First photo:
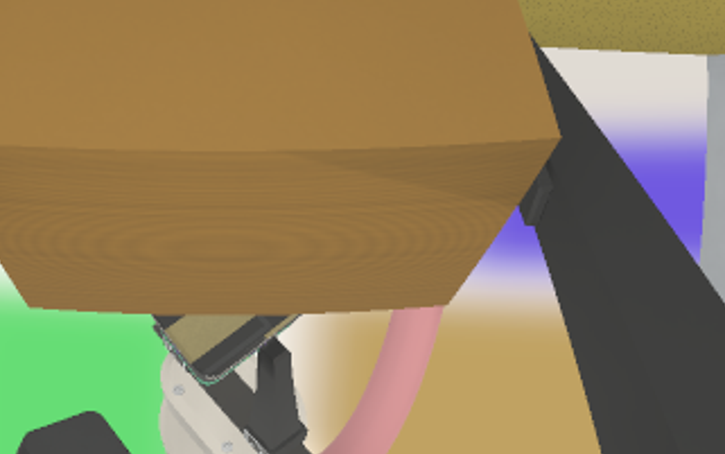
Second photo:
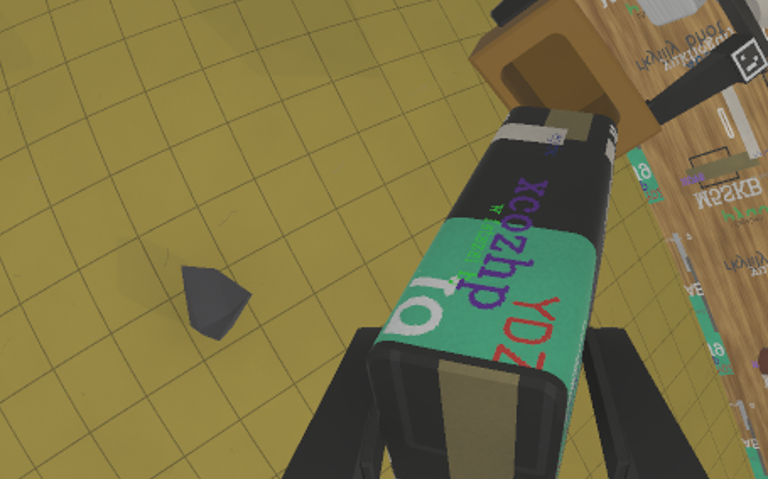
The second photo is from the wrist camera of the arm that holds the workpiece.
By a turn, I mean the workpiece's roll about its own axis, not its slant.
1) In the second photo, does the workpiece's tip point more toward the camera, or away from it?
away
